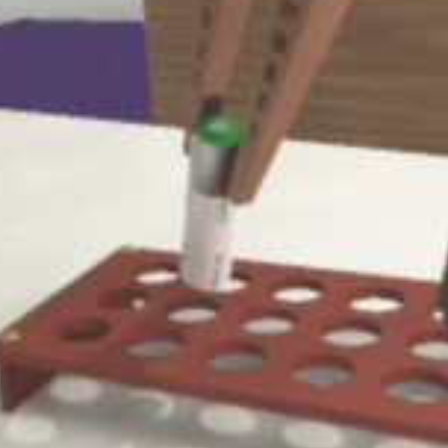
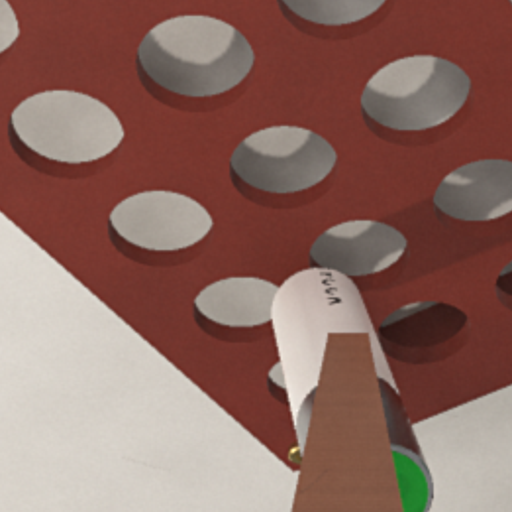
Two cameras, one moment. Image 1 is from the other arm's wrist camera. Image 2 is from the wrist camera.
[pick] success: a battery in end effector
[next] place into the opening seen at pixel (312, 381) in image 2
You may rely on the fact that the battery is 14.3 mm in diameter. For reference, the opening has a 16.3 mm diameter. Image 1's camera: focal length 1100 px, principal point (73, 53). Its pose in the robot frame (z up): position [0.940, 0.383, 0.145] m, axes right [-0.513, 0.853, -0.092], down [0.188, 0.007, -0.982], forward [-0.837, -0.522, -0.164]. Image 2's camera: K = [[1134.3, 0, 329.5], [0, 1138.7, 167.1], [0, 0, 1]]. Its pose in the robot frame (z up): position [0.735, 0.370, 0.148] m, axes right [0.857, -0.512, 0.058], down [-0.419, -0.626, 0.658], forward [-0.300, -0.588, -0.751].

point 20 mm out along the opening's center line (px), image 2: (318, 478)
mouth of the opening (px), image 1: (156, 271)
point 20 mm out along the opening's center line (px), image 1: (151, 209)
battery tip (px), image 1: (204, 273)

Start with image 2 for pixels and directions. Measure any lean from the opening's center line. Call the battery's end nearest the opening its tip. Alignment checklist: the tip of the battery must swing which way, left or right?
right

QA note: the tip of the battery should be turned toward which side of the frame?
Right
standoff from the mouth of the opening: 7.6 mm

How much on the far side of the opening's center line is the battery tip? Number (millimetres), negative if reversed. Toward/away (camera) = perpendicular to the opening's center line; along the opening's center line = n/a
-27.5

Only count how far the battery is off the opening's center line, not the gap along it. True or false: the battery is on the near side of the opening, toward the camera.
True

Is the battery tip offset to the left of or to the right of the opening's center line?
right

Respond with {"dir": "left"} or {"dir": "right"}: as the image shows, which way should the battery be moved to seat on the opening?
{"dir": "left"}
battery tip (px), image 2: (316, 308)

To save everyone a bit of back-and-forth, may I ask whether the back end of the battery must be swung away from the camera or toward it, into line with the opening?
Away
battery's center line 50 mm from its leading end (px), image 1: (219, 129)
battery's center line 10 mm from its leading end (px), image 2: (325, 338)
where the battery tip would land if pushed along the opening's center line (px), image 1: (206, 298)
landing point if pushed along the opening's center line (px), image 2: (314, 273)

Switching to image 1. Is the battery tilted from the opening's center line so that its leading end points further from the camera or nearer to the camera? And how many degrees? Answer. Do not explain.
further, 21.7 degrees
